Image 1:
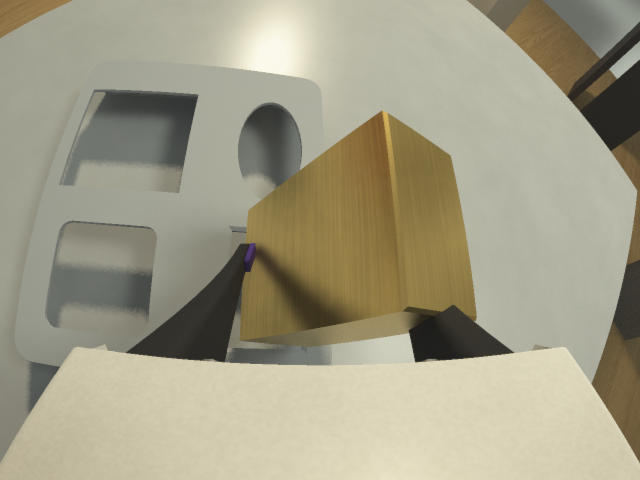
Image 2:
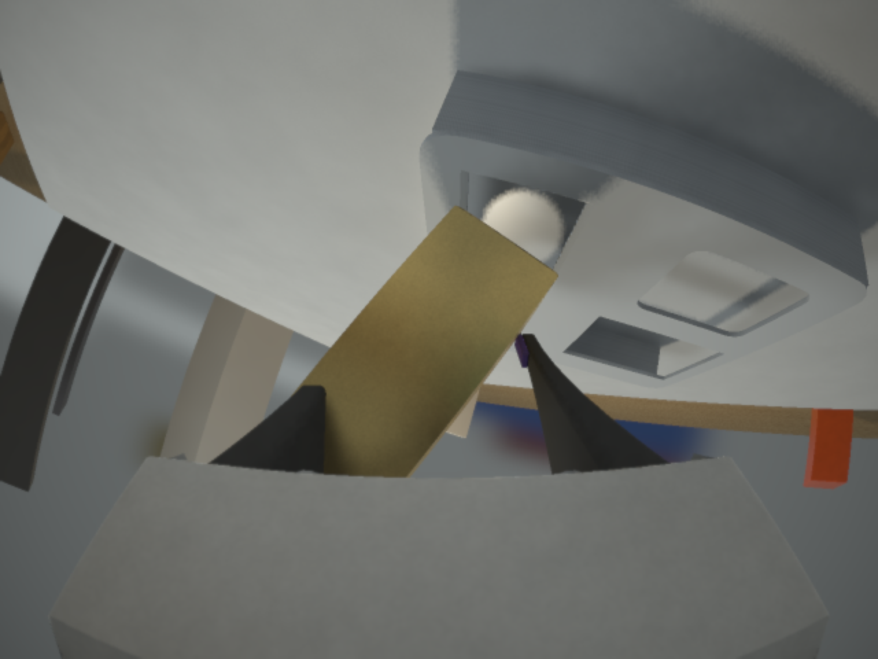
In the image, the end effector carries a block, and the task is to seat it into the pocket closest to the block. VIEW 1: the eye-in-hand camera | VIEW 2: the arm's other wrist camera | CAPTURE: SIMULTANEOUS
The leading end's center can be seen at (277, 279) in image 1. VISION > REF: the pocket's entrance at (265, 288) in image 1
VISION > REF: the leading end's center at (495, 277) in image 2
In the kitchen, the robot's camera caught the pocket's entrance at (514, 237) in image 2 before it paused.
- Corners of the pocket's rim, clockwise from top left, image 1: (232, 229), (300, 235), (302, 349), (227, 347)
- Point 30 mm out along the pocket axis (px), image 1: (276, 270)
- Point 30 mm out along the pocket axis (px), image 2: (493, 319)
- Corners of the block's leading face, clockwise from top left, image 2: (459, 206), (556, 272), (520, 328), (454, 280)
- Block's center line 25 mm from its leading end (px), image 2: (448, 336)
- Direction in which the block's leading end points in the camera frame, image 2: [0.61, -0.76, 0.21]
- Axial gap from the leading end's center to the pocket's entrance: 16 mm
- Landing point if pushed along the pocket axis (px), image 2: (506, 236)
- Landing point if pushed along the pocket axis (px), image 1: (271, 288)

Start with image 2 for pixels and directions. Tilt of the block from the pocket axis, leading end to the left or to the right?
Right

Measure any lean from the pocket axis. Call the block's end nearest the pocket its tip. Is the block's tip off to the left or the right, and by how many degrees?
The right, 22°

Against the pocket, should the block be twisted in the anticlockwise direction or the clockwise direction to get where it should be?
anticlockwise

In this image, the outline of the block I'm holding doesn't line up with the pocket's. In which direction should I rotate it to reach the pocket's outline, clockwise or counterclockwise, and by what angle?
Counterclockwise, 2°.
